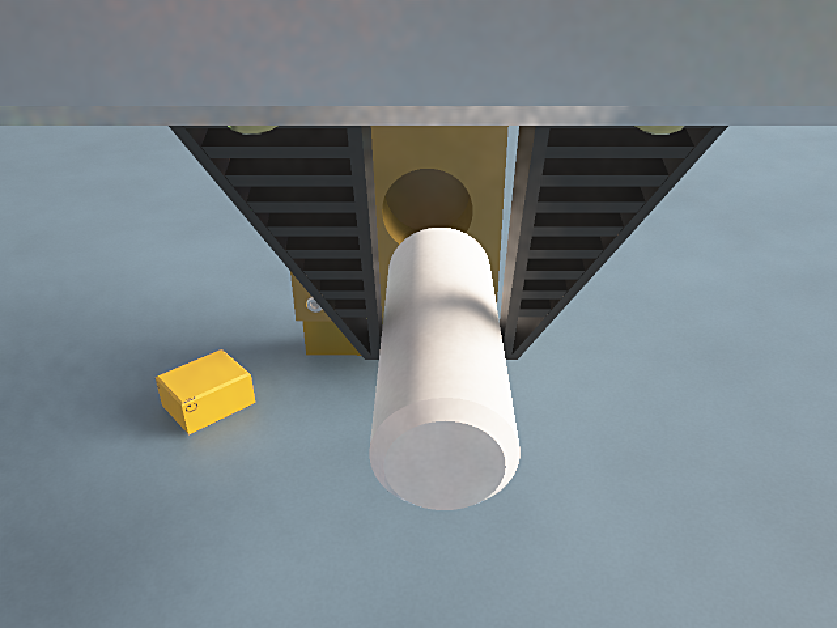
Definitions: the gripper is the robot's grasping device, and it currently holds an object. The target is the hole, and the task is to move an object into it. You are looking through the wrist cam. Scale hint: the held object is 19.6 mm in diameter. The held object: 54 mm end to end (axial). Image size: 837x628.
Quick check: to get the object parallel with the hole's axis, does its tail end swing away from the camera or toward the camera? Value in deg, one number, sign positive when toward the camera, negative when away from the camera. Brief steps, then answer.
Tip at (439, 269)
50 mm back along its center line: (444, 446)
If it were straight, that would be at (445, 445)
The difference has a component of 1.2 px away from the camera
At about 5.68 px/mm, that's 1.2 / 5.68 = 0.2 mm
Its tail end leans asin(0.2 / 50) = 0° that way
=> 0
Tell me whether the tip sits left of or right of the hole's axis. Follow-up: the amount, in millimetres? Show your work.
Tip at (439, 269), hole at (427, 212)
Gap along the axis ≈ 28.9 mm
Pushed straight in, it lands at (437, 210)
Its miss has a component of 9.9 px right
Scale that way ≈ 4.32 px/mm
Offset = 9.9 / 4.32 = 2.3 mm
=> 2.3 mm right
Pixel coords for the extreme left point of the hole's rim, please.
(382, 213)
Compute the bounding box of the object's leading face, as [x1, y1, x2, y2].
[399, 233, 478, 303]
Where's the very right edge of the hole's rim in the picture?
(472, 211)
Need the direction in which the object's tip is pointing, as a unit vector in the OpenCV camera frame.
[0.00, -0.53, 0.85]
